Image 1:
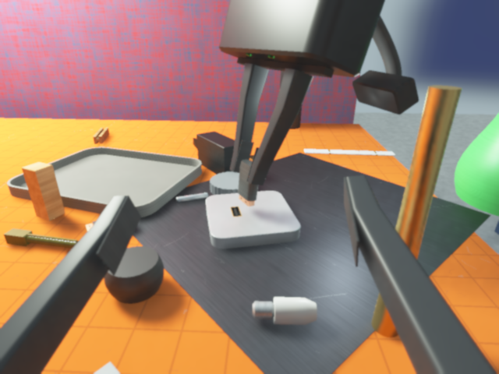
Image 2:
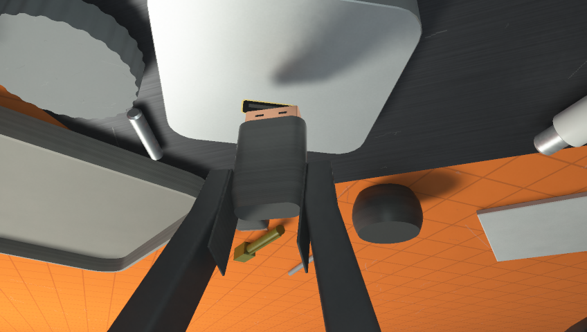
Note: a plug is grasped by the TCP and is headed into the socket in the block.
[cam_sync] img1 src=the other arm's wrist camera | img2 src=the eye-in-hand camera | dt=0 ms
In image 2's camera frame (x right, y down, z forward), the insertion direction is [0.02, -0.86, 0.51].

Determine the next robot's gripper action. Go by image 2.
Swing the plug's tail end 5° further from the camera, pivoting on its tip. Turn it 21° clockwise, as seen from its tail end. Move the plug 2.3 mm to the left and 10.1 mm further from the camera. Then slide it straight in.
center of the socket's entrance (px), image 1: (235, 211)
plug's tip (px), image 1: (246, 202)
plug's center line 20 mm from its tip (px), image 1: (248, 183)
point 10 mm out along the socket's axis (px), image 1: (235, 202)
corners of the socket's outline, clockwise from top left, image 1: (230, 207), (238, 206), (241, 216), (233, 216)
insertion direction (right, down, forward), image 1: [-0.01, 0.91, 0.42]
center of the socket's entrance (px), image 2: (268, 109)
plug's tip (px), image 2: (273, 114)
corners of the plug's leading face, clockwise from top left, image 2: (245, 111), (297, 104), (301, 118), (251, 124)
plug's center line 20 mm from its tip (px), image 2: (271, 158)
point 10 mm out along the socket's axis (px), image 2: (266, 129)
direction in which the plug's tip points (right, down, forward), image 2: [0.02, -0.81, 0.58]
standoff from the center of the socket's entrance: 10.4 mm
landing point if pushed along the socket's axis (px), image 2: (275, 93)
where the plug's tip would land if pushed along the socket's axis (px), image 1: (246, 211)
